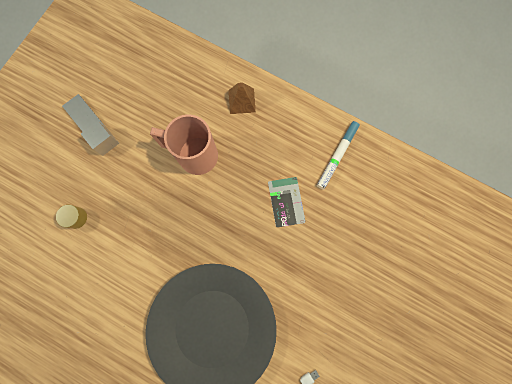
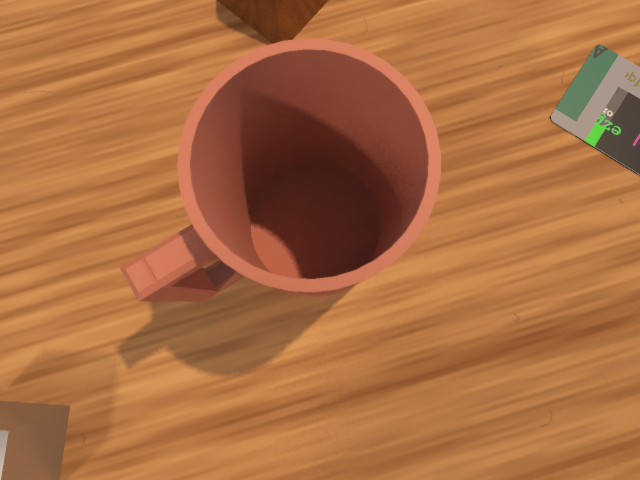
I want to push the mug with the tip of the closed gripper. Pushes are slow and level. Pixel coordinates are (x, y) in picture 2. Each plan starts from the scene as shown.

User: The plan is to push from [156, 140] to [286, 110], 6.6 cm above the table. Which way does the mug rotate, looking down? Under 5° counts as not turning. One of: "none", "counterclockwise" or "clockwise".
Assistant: clockwise

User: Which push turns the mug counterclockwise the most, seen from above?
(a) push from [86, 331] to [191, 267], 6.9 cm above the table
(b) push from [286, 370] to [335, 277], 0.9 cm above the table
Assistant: (b)
